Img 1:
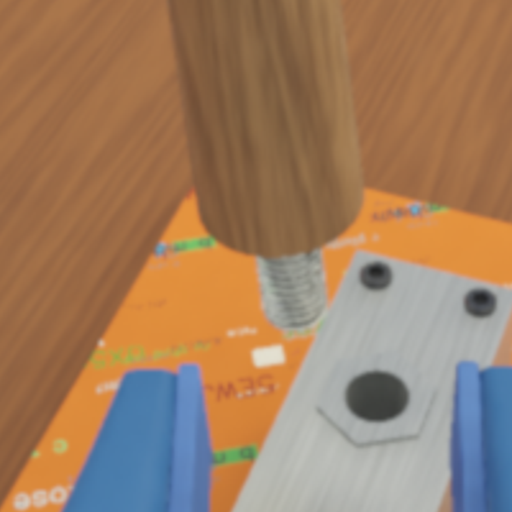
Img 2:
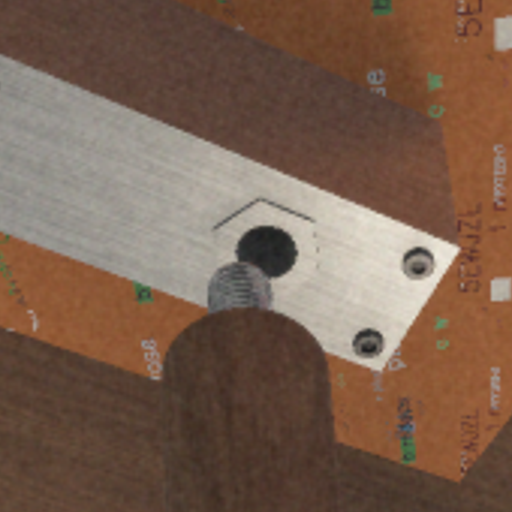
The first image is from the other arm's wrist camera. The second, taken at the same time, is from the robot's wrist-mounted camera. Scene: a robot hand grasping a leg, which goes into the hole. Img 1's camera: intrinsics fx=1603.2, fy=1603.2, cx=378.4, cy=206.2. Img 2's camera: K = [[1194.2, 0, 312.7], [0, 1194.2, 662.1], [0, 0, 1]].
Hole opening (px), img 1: [376, 396]
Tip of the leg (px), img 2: [239, 289]

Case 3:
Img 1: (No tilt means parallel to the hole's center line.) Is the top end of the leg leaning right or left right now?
Left

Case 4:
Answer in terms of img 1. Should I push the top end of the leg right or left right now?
Right
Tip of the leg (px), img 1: [296, 309]

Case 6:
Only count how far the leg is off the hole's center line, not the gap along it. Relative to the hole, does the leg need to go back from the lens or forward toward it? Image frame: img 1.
Back from the lens, 4.5 mm.

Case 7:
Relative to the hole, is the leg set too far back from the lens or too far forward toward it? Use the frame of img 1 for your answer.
Too far forward toward the lens, 4.5 mm.
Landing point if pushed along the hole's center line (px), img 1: [301, 420]
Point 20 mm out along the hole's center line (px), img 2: [265, 325]
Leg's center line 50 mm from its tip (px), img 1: [259, 44]
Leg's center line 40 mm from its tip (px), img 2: [250, 460]

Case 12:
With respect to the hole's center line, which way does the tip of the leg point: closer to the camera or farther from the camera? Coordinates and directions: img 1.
Closer
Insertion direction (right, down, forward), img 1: [0.00, 0.70, 0.72]
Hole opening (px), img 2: [266, 253]
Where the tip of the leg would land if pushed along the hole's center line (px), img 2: [243, 186]
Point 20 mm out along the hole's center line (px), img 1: [377, 318]
